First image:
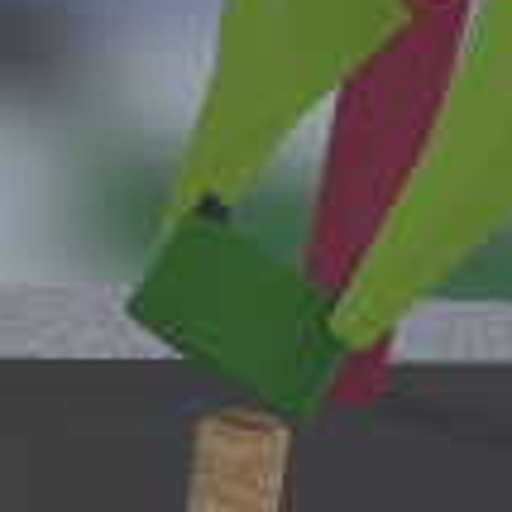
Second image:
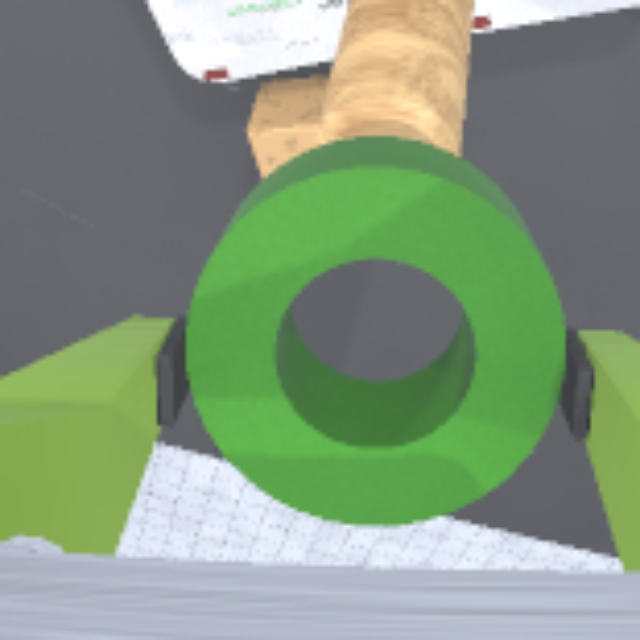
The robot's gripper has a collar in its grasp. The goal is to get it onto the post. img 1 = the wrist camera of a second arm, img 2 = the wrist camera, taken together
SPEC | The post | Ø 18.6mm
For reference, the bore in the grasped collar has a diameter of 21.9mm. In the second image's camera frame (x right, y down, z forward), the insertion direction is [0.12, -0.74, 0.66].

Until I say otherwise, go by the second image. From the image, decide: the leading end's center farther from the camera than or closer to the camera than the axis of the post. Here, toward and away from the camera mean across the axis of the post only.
Farther

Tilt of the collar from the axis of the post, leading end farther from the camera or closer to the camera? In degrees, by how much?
30 degrees farther
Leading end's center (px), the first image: [212, 367]
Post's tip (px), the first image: [246, 420]
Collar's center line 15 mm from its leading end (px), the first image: [254, 302]
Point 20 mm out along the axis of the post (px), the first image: [261, 324]
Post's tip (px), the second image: [384, 164]
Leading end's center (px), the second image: [377, 299]
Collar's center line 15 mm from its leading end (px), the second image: [376, 337]
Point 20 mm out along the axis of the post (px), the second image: [365, 276]
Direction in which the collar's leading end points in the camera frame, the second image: [0.01, -0.32, 0.95]
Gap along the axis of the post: 12.1 mm
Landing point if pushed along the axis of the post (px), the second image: [387, 233]
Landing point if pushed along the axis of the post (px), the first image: [204, 426]

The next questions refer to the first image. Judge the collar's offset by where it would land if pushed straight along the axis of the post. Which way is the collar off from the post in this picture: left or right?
left

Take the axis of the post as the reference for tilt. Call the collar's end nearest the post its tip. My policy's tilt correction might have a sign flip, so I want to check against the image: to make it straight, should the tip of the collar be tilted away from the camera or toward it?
The tip should be tilted away from the camera.

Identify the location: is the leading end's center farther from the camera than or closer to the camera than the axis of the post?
Closer

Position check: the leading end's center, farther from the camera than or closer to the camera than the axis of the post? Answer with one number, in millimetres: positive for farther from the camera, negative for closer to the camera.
-8.9
